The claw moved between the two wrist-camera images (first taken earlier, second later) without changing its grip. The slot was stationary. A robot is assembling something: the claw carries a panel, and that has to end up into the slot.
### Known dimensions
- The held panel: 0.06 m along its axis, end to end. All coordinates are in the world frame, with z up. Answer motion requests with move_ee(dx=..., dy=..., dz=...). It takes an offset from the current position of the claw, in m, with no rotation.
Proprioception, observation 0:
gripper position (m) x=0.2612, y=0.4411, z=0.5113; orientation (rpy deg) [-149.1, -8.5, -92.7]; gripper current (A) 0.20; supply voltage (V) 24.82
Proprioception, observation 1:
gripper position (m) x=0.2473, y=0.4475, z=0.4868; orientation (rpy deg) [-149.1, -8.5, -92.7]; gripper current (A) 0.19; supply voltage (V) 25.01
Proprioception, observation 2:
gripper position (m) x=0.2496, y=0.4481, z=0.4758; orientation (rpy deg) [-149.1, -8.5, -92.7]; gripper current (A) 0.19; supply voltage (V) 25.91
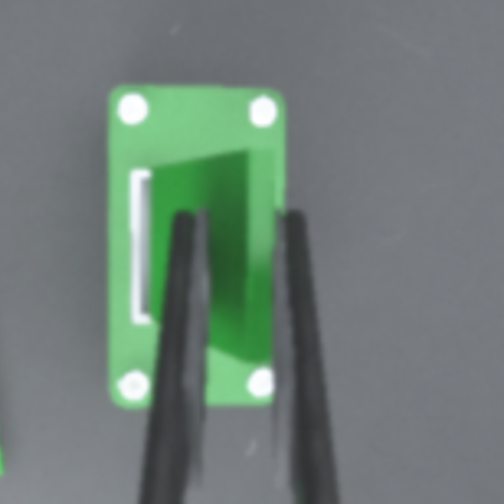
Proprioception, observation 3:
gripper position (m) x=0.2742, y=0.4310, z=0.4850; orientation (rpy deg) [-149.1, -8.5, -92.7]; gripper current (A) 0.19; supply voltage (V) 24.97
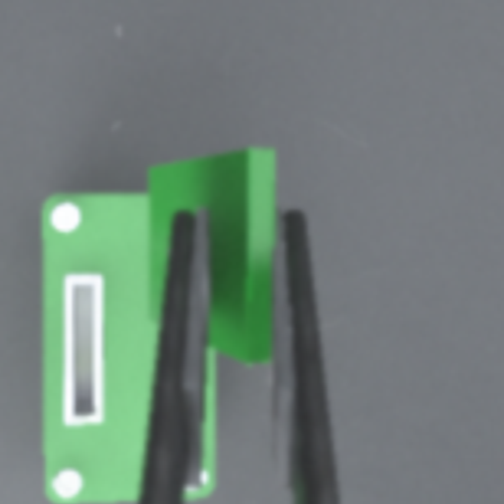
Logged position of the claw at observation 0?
x=0.2612, y=0.4411, z=0.5113
